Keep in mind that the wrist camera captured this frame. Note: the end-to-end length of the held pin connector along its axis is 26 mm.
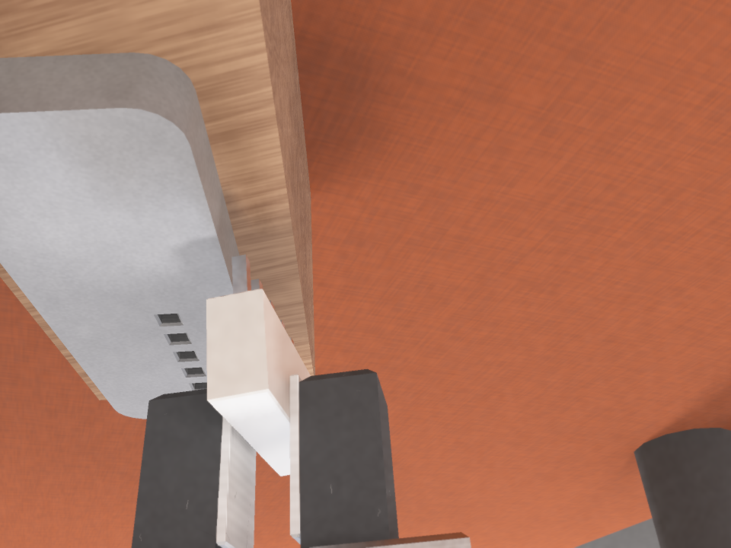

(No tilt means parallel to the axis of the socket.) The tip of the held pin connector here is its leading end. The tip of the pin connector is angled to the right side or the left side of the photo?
It is angled to the left side.
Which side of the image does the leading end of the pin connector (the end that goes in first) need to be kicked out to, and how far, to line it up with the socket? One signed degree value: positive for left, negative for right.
-4°
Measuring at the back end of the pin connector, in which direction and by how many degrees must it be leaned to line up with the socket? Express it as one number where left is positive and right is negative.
+4°
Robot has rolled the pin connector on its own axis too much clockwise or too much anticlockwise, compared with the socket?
anticlockwise
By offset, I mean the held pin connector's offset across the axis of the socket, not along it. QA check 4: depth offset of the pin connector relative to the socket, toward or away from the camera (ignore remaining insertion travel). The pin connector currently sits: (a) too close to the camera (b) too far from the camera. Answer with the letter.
a
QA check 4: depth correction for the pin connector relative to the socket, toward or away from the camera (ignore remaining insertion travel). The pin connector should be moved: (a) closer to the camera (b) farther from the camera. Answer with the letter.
b
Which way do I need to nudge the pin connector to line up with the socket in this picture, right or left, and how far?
Left, 15 mm
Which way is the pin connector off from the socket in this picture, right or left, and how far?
Right, 15 mm
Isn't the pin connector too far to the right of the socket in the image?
Yes
